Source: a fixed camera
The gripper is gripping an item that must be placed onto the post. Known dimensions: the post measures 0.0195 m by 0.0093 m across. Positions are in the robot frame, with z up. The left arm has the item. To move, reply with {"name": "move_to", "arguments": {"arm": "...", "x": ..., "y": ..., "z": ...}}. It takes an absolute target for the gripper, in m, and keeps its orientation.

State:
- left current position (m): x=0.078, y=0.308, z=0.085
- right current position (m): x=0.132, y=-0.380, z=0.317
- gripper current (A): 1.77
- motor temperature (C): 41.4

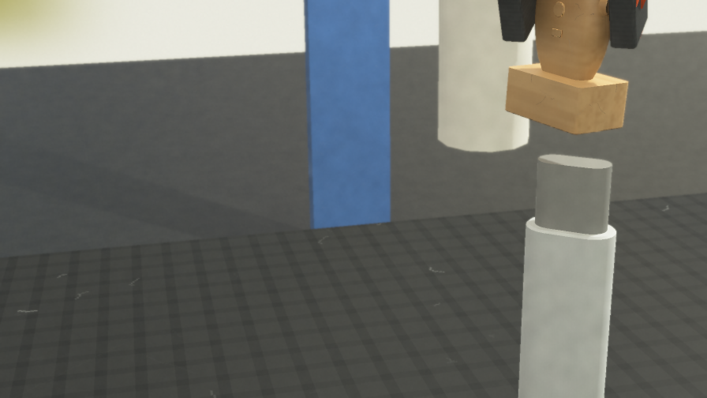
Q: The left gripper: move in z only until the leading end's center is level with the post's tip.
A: {"name": "move_to", "arguments": {"arm": "left", "x": 0.078, "y": 0.308, "z": 0.074}}
